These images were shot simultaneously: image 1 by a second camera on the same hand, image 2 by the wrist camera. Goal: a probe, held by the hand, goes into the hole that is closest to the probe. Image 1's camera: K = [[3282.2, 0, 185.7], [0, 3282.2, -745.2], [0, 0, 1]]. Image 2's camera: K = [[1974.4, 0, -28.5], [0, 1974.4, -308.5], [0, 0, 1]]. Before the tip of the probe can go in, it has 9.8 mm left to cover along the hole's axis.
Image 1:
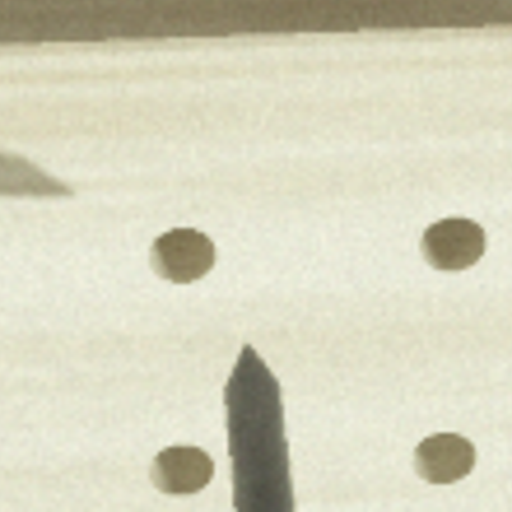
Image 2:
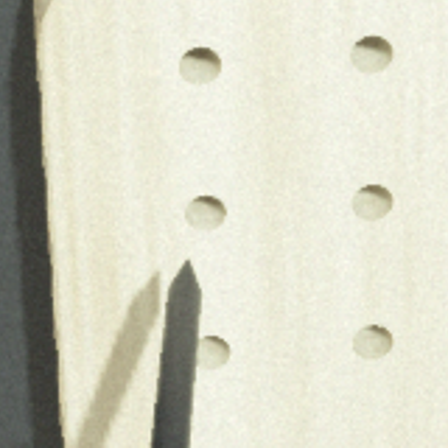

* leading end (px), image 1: (247,346)
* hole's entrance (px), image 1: (182,255)
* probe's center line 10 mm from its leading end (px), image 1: (260,466)
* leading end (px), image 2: (188,260)
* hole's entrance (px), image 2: (205,213)
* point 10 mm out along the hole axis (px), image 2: (221,287)
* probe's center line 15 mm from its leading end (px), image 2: (175,392)
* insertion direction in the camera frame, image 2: [-0.01, -0.32, 0.95]
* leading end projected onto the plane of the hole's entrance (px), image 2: (174,189)
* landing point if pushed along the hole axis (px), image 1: (230,213)
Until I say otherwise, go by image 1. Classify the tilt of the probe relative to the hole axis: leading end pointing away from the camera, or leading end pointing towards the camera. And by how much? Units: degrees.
away, 10°
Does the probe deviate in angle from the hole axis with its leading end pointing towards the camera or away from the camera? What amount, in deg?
away, 10°
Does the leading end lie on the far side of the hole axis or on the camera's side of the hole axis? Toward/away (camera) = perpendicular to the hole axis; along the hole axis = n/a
camera's side
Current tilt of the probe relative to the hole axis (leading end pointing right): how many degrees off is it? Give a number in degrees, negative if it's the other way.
1
